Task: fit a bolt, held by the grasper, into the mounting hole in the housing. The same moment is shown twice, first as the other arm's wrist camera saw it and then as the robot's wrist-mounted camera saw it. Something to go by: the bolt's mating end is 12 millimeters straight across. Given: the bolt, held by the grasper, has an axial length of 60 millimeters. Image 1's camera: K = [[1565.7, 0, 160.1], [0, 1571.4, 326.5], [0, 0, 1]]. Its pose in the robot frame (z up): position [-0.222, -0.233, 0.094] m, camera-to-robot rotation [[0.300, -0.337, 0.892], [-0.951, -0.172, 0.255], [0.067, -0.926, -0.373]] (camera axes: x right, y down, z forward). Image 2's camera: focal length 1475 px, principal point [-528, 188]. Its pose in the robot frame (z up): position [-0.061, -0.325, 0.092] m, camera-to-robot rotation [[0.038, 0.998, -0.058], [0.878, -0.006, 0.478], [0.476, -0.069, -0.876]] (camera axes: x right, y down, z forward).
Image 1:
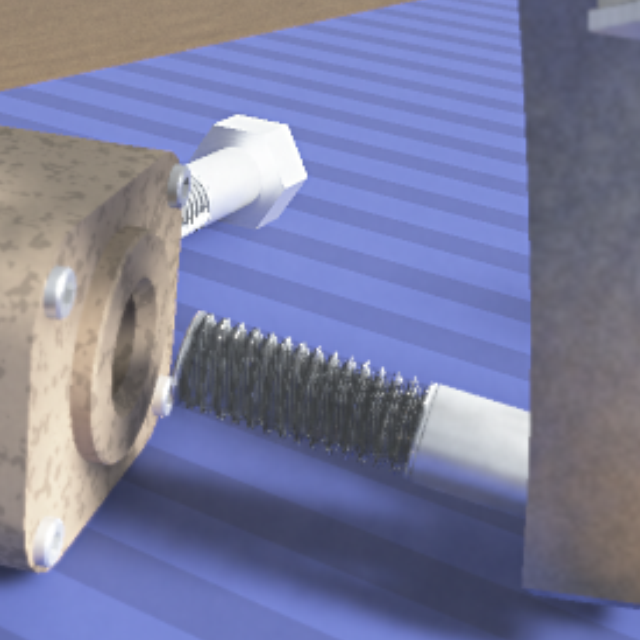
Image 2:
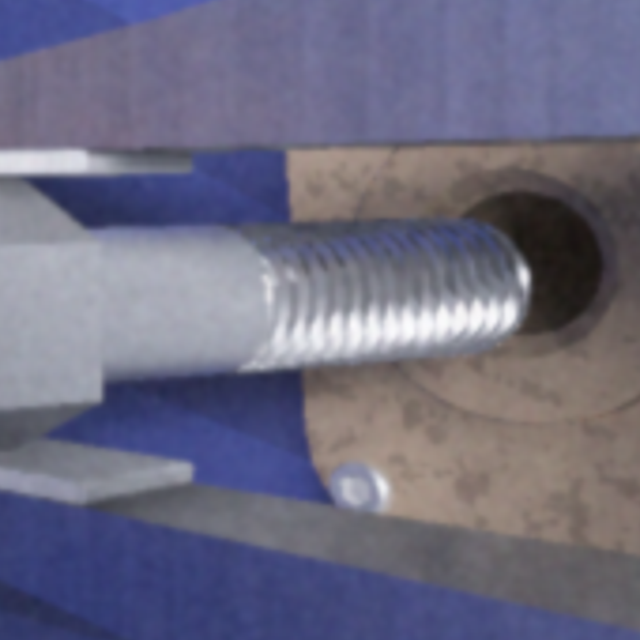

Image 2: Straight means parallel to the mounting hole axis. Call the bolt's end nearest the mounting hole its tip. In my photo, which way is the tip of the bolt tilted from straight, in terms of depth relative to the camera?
Toward the camera

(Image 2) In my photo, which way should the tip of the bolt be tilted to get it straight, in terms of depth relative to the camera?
Away from the camera

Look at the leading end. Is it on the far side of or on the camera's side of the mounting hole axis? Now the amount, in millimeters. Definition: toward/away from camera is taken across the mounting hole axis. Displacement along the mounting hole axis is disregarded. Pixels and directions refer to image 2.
Far side, 0.7 mm

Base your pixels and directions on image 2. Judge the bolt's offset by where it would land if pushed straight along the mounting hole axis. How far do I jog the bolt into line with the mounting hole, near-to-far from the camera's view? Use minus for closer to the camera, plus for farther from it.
-0.7 mm

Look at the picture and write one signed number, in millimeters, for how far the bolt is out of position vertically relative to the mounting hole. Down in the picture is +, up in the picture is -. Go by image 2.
+1.6 mm

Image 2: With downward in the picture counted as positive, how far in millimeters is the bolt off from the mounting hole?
+1.6 mm
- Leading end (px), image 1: [186, 356]
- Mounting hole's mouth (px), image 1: [134, 347]
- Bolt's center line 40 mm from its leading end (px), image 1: [516, 462]
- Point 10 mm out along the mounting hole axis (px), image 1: [215, 362]
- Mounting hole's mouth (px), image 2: [508, 263]
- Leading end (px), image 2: [464, 284]
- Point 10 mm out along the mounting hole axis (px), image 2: [443, 267]
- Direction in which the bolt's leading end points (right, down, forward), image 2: [0.93, -0.02, 0.36]
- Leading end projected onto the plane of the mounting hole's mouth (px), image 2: [501, 282]
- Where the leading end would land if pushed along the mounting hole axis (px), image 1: [138, 348]

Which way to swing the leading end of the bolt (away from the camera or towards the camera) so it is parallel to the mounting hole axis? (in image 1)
Away
